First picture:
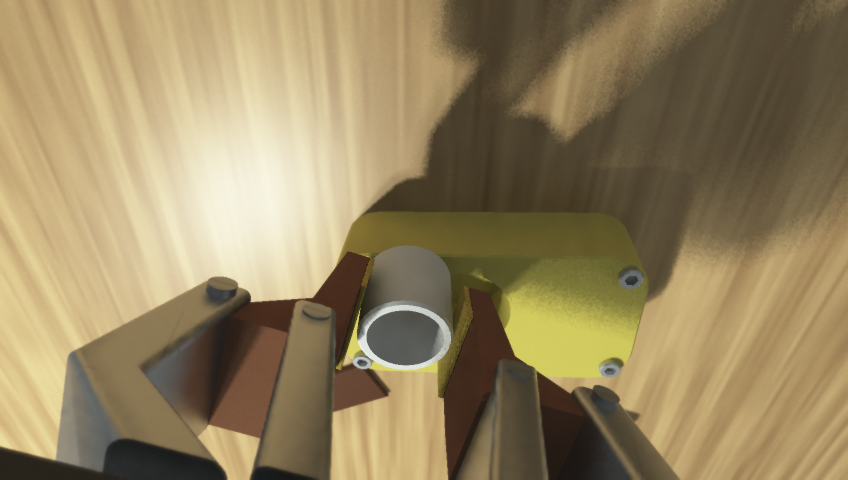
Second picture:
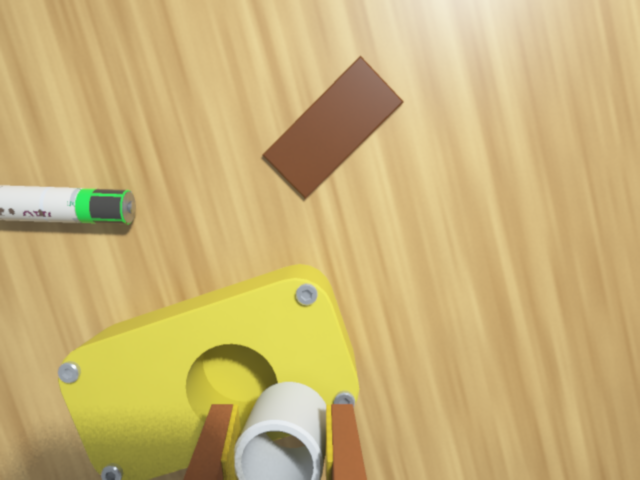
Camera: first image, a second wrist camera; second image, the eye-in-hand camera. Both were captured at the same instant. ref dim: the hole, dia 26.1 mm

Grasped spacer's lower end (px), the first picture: [408, 280]
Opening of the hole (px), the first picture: [461, 311]
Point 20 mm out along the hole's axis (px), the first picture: [459, 369]
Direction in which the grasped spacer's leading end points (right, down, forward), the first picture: [0.00, -0.58, 0.82]
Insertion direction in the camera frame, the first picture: [0.08, -0.56, 0.82]
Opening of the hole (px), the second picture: [232, 388]
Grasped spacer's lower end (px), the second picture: [291, 419]
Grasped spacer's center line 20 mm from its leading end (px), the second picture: [277, 464]
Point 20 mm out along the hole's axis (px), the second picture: [214, 427]
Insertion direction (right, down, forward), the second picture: [0.02, -0.12, 0.99]
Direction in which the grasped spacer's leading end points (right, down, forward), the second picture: [0.10, -0.13, 0.99]
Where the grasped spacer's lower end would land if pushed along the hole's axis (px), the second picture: [291, 414]
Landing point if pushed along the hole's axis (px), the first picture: [409, 274]
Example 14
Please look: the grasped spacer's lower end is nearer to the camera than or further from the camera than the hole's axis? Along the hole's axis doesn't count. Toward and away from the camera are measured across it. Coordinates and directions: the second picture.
Further
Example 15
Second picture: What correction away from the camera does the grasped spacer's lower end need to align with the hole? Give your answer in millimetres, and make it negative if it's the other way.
-2.5
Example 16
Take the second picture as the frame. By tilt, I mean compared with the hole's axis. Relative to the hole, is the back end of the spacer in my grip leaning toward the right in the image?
No
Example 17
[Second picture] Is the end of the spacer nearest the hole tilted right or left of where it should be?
right
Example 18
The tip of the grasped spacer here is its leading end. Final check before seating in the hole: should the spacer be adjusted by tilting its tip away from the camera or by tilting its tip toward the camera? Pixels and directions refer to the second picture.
It should be adjusted by tilting its tip 2° away from the camera.
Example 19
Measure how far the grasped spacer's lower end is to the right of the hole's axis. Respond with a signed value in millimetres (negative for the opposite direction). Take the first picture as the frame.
-14.6
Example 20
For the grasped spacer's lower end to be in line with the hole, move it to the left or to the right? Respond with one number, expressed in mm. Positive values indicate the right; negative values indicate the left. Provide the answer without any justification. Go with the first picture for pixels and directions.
+14.6
